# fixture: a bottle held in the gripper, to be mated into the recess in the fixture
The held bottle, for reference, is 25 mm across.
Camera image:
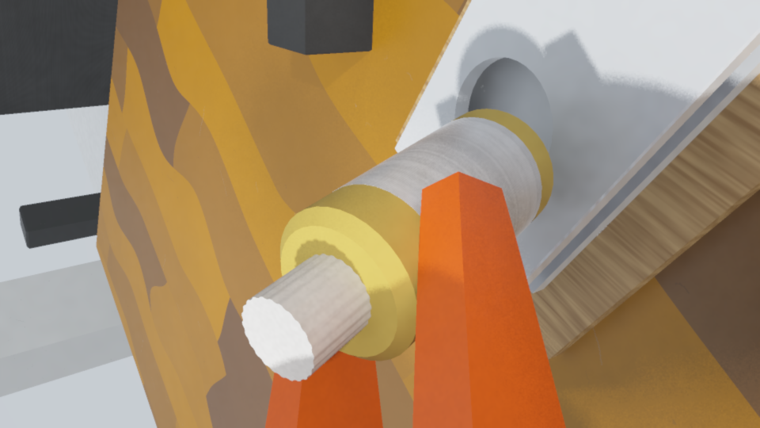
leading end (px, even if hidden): [497, 166]
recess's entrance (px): [499, 124]
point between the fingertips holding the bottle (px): [387, 218]
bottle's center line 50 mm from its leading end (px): [342, 287]
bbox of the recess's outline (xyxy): [454, 57, 552, 189]
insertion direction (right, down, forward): [0.81, -0.20, 0.56]
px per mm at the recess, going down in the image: 4.6
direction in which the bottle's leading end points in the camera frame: [0.58, -0.40, 0.71]
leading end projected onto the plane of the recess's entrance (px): [533, 158]
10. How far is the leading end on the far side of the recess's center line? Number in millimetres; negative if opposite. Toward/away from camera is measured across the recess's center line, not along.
-7.8
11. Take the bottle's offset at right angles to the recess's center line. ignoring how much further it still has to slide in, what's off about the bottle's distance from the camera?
it's too close
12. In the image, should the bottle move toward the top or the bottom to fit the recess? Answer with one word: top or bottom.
top
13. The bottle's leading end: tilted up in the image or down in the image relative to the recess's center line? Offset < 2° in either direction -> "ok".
up
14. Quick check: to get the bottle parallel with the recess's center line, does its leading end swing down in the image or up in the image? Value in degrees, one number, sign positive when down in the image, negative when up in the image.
13
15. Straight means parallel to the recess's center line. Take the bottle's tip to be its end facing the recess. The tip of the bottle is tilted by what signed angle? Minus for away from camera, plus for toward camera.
-15°
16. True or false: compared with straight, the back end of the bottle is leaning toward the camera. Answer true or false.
true
